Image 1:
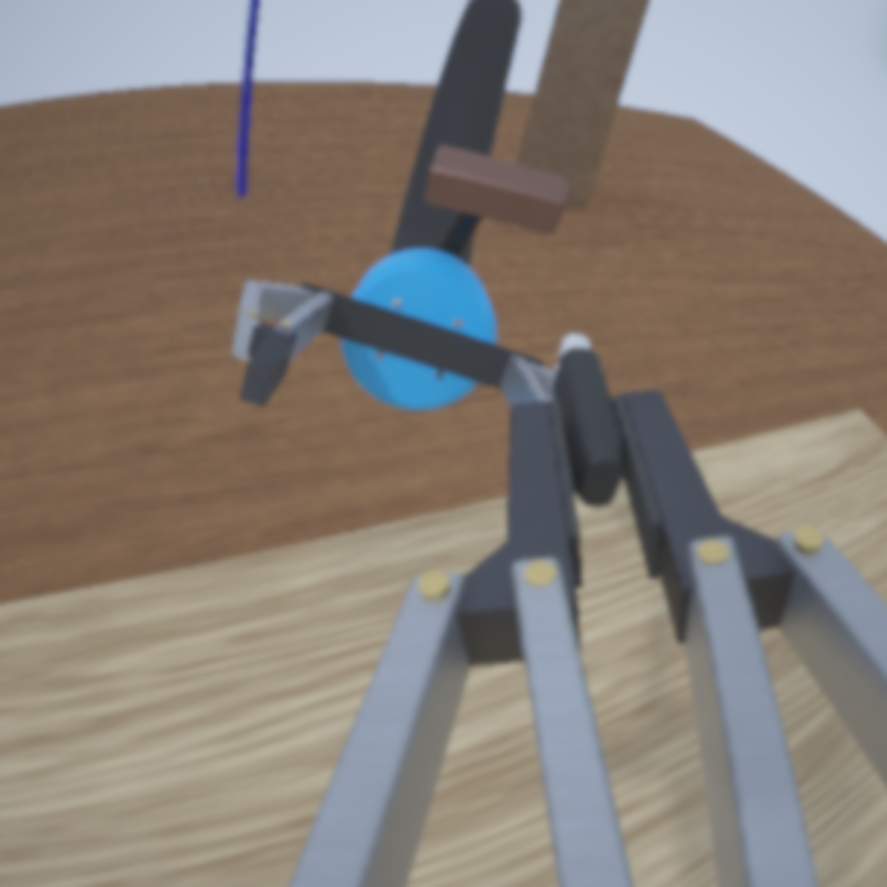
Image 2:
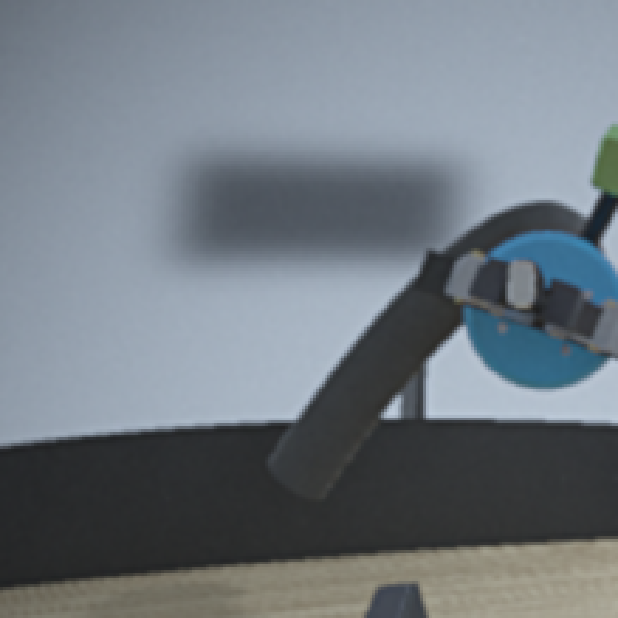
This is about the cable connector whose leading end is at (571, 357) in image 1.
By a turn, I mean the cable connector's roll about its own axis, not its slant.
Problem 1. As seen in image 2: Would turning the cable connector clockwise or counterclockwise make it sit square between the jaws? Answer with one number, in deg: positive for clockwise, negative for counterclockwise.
18
